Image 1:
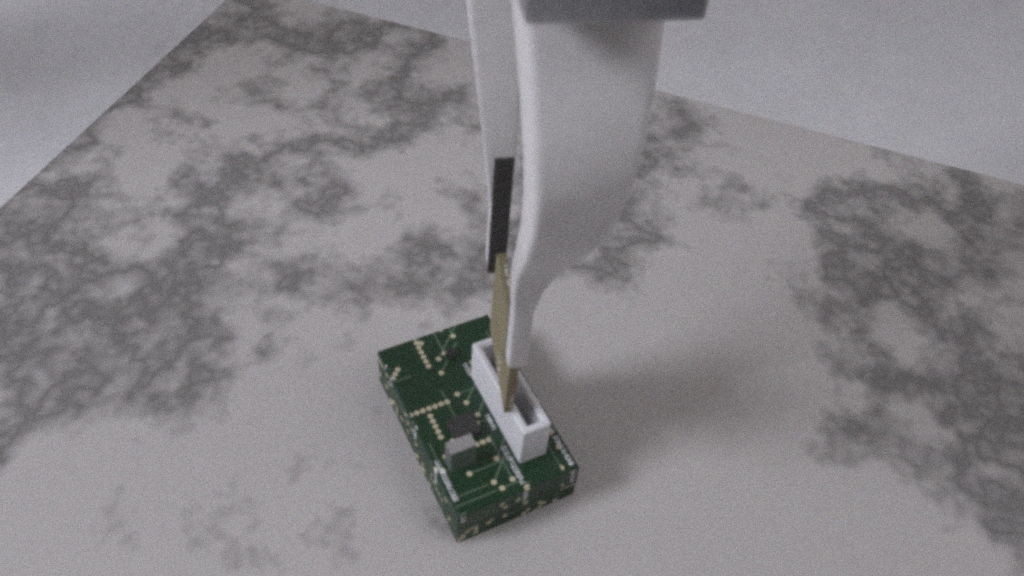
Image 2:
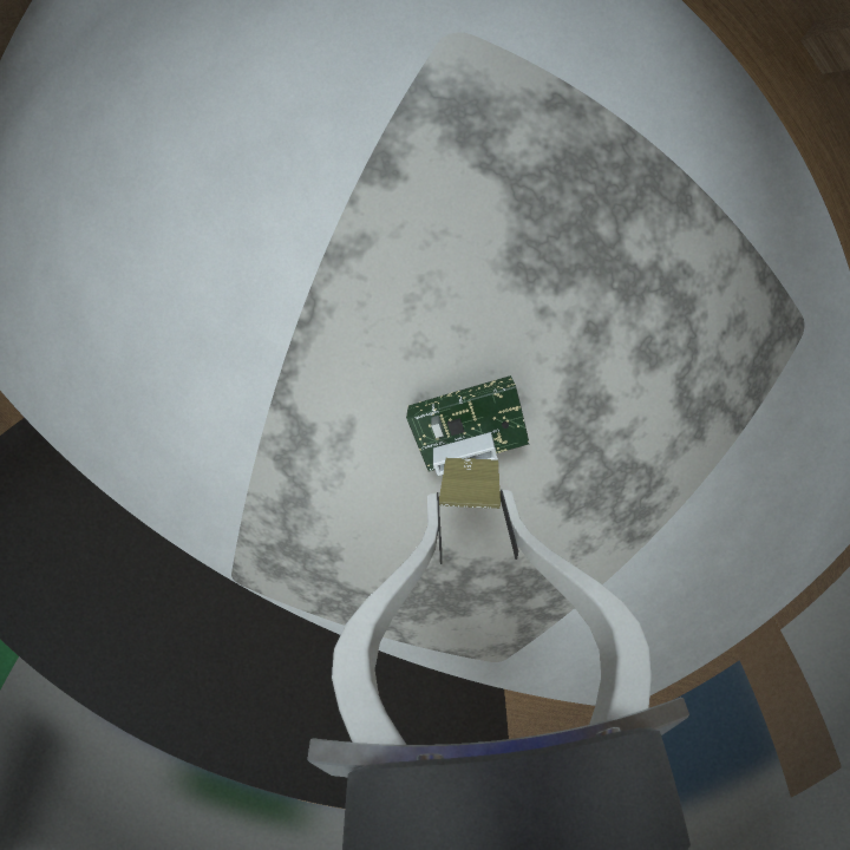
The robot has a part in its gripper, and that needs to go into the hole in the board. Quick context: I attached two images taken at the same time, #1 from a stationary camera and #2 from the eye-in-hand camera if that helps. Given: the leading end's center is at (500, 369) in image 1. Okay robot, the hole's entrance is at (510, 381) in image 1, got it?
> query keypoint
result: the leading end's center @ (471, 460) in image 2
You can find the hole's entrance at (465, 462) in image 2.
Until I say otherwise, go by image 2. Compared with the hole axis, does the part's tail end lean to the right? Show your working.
Leading end at (471, 460)
30 mm back along its center line: (469, 502)
If it were straight, that would be at (477, 503)
The difference has a component of 7.8 px to the left
At about 2.56 px/mm, that's 7.8 / 2.56 = 3.0 mm
Its tail end leans asin(3.0 / 30) = 6° that way, so its leading end points to the right
Final answer: No
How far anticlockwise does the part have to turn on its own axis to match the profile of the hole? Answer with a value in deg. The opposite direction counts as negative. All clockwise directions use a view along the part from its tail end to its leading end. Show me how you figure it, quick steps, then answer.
Across its leading end, its midline runs from (445, 459) to (498, 461)
Matched to the hole, that would run from (446, 465) to (497, 454)
So it's rolled about 17° clockwise
Final answer: 17
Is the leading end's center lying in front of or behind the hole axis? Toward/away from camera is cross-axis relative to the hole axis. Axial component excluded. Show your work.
Image 2: leading end at (471, 460), hole at (465, 462)
Image 1: leading end at (500, 369), hole at (510, 381)
Let g be the gap along the axis, d the offset away from image 2's camera, and s the offset to the right in image 2
s ≈ 3.1 mm
In image 2 it looks -0.5 mm out along the axis: 0.57 g + 0.82 d - 0.01 s = -0.5
In image 1 it looks -2.8 mm across the axis (right is positive): 0.93 d - 0.37 s = -2.8
Solving: g = 1.7 mm, d = -1.8 mm
Final answer: In front
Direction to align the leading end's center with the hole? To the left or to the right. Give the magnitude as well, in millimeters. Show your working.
Leading end at (471, 460), hole at (465, 462)
Gap along the axis ≈ 1.7 mm
Pushed straight in, it lands at (471, 458)
Its miss has a component of 6.7 px to the right
Scale that way ≈ 2.17 px/mm
Offset = 6.7 / 2.17 = 3.1 mm
Final answer: Left, 3.1 mm
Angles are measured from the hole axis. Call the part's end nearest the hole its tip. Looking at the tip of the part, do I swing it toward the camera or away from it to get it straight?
Toward
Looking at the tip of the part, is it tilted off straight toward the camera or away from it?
Away
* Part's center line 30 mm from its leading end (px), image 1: (508, 301)
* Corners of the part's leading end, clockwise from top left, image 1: (489, 329), (497, 328), (512, 412), (503, 413)
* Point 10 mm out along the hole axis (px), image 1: (513, 357)
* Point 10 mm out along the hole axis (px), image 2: (466, 475)
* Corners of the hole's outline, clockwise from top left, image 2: (438, 466), (491, 452), (492, 458), (440, 472)
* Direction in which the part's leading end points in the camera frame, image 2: [0.13, -0.47, 0.87]
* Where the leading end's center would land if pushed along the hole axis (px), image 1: (500, 373)
